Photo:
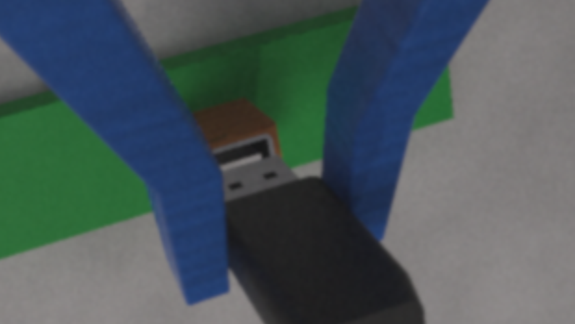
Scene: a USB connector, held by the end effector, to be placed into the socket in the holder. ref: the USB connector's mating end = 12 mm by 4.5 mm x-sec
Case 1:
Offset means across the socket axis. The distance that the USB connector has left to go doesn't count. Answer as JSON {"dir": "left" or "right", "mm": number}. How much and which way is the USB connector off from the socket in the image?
{"dir": "left", "mm": 3}
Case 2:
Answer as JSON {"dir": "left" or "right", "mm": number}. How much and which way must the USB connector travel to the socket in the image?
{"dir": "right", "mm": 3}
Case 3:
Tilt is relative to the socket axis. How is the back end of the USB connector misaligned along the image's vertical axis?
Tilted down
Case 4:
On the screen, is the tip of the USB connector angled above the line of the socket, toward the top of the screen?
Yes
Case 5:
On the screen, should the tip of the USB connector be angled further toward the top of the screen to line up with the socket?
No
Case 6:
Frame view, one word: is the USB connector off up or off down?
up
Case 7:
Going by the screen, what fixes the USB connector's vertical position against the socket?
Bring it lower
